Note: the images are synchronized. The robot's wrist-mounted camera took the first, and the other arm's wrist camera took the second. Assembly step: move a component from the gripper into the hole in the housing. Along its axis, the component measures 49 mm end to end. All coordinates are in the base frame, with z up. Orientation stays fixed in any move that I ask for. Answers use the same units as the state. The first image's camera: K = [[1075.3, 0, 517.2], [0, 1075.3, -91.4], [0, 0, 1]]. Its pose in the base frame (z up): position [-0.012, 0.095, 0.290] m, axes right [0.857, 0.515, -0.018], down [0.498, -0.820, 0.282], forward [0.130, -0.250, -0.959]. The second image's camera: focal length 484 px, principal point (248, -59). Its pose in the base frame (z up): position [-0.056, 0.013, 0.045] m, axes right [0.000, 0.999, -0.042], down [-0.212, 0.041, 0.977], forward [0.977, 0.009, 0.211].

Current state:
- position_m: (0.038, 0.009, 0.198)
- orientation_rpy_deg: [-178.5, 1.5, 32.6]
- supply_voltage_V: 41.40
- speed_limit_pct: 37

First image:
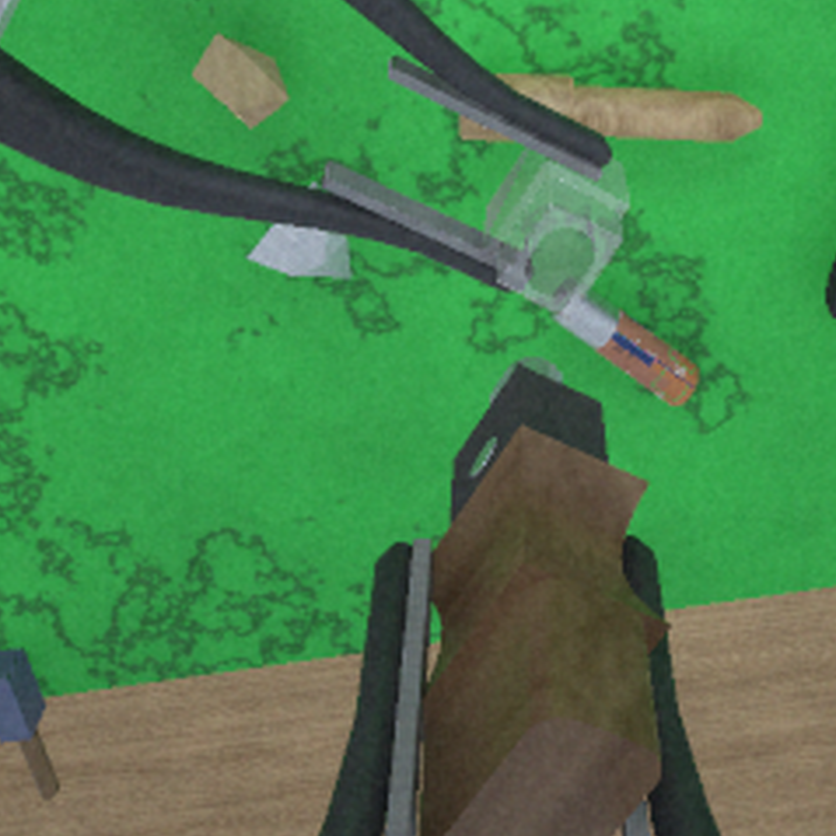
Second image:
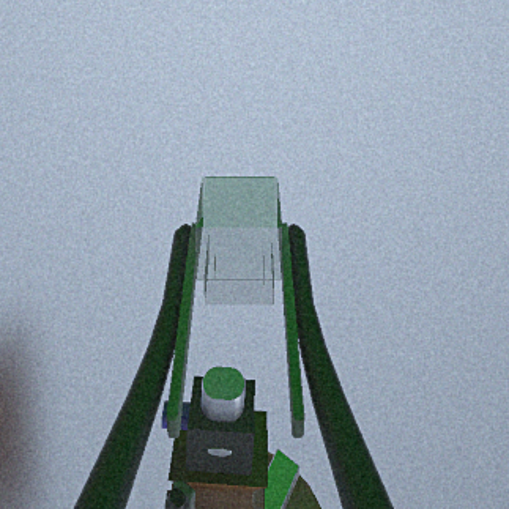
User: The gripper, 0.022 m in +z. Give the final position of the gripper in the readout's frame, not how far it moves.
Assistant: (0.038, 0.009, 0.220)
